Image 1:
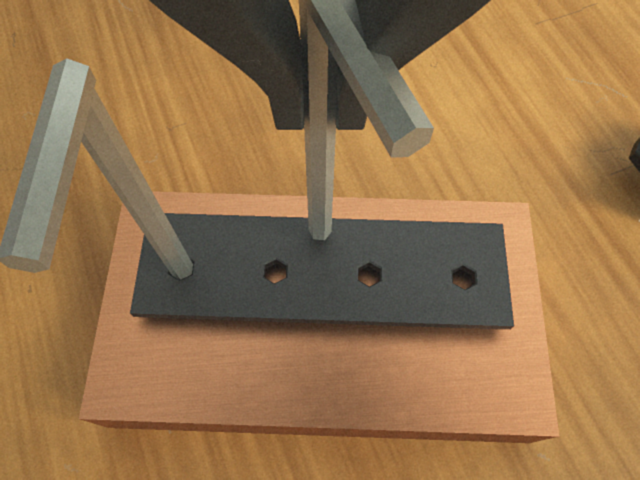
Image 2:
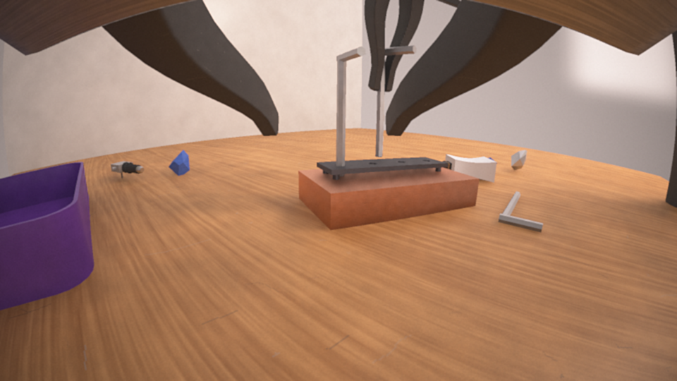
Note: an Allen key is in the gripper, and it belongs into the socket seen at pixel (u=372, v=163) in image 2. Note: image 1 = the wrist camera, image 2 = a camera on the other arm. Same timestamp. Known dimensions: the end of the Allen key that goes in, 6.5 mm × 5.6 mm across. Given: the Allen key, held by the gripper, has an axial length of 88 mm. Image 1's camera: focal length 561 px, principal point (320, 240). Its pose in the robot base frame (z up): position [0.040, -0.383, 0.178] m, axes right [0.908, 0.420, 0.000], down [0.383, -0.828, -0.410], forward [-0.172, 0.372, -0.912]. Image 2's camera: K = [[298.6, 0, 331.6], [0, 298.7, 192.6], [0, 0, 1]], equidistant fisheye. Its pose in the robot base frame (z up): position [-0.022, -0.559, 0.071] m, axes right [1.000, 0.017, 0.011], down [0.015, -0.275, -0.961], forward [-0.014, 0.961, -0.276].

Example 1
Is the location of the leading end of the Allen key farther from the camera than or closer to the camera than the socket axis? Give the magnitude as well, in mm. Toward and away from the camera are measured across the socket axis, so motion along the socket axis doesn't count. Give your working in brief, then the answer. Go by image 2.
Image 2: tip at (378, 156), socket at (372, 163)
Image 1: tip at (319, 231), socket at (275, 270)
Let g be the gap along the axis, d the offset away from image 2's camera, and s the offset to the right in image 2
s ≈ 4.8 mm
In image 2 it looks 5.6 mm out along the axis: 0.98 g + 0.18 d = 5.6
In image 1 it looks 14.7 mm across the axis (right is positive): 0.71 d + 0.71 s = 14.7
Solving: g = 2.8 mm, d = 15.9 mm
Answer: 15.9 mm farther

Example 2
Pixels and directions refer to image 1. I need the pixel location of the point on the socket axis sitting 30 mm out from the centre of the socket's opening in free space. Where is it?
(265, 224)

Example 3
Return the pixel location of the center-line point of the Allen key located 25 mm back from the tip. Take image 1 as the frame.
(319, 187)

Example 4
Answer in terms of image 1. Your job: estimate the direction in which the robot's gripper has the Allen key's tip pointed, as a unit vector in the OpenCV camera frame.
[0.00, 0.41, 0.91]

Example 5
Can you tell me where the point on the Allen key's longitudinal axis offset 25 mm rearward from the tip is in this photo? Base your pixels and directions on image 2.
(380, 125)

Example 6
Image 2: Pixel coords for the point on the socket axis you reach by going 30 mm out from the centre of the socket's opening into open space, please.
(373, 123)

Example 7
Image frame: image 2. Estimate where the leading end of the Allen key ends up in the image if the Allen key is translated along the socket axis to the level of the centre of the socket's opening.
(378, 160)

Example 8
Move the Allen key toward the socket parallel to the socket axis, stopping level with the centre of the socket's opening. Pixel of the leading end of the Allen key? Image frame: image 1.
(319, 235)

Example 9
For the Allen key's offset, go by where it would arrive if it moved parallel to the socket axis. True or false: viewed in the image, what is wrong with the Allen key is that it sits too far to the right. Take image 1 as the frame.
True

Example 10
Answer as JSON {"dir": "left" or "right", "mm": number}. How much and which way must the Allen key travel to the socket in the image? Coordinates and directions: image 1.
{"dir": "left", "mm": 13.7}
